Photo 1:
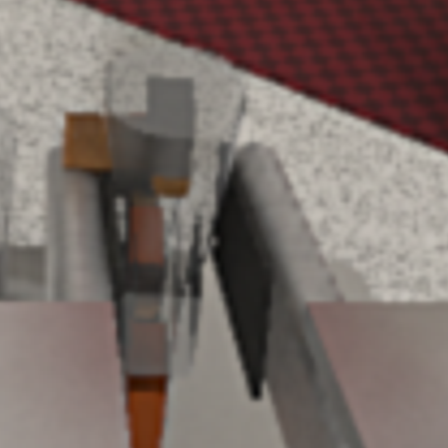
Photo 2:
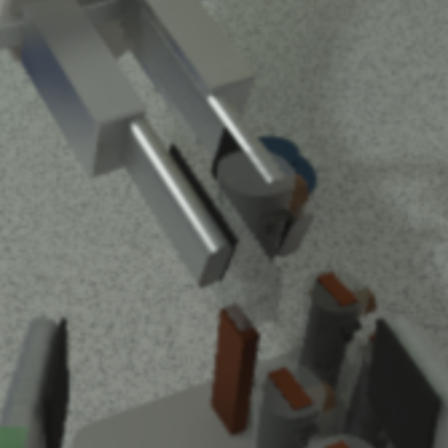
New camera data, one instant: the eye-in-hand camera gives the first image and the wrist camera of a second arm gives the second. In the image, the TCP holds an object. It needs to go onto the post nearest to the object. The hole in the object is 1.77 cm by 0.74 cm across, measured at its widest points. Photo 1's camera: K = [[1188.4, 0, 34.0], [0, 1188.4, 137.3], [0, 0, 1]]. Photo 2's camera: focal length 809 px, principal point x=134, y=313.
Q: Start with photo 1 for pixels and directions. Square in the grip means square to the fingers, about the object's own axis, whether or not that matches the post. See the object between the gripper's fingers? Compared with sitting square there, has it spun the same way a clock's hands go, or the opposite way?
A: It has spun the same way as a clock's hands, by 3.9°.

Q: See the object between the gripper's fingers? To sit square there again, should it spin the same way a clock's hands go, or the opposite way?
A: It should spin the opposite way to a clock's hands, by 3.9°.

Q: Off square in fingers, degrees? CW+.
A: +3.9°
